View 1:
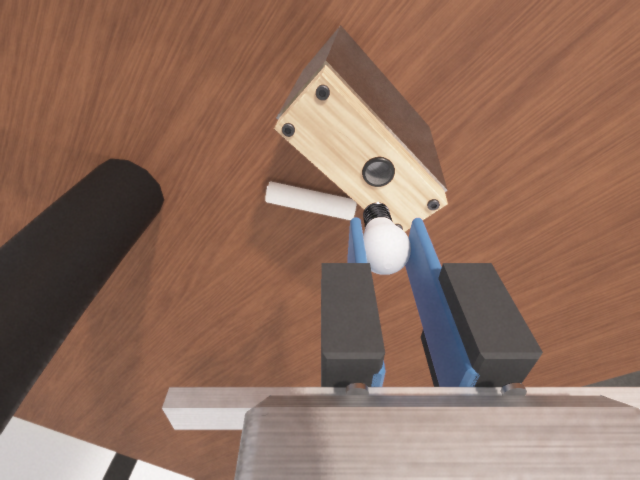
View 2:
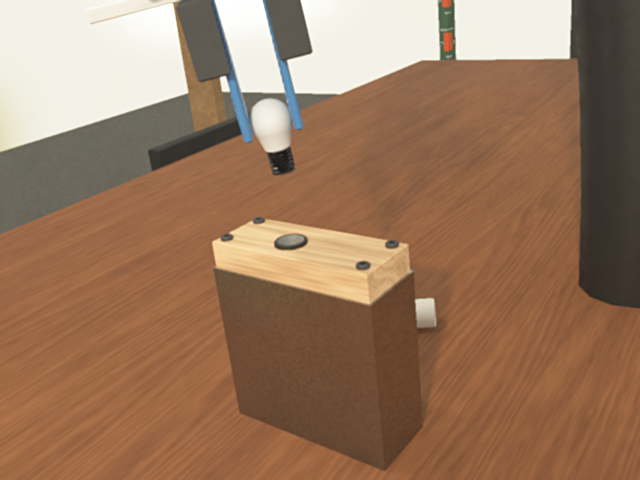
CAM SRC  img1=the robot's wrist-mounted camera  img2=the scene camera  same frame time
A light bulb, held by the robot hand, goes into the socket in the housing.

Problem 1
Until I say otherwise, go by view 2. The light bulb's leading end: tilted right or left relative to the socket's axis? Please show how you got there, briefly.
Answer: Leading end at [284, 170]
30 mm back along its center line: [267, 109]
If it were straight, that would be at [275, 107]
The difference has a component of 8.2 px left
At about 2.21 px/mm, that's 8.2 / 2.21 = 3.7 mm
Its tail end leans asin(3.7 / 30) = 7° that way, so its leading end points right
Answer: Right
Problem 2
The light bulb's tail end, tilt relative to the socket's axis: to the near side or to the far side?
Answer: Near side
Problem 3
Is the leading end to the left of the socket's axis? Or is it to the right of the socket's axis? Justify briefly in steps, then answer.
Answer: Leading end at [284, 170], socket at [290, 239]
Gap along the axis ≈ 35.2 mm
Pushed straight in, it lands at [293, 239]
Its miss has a component of 2.5 px right
Scale that way ≈ 2.04 px/mm
Offset = 2.5 / 2.04 = 1.2 mm
Answer: Right
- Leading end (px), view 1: [376, 213]
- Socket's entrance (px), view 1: [378, 173]
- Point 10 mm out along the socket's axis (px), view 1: [378, 183]
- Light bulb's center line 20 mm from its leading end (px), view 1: [382, 241]
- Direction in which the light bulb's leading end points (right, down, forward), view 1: [0.00, -0.63, 0.78]
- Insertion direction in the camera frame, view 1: [0.12, -0.65, 0.75]
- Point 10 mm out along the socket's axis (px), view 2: [288, 220]
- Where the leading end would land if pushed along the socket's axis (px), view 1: [376, 173]
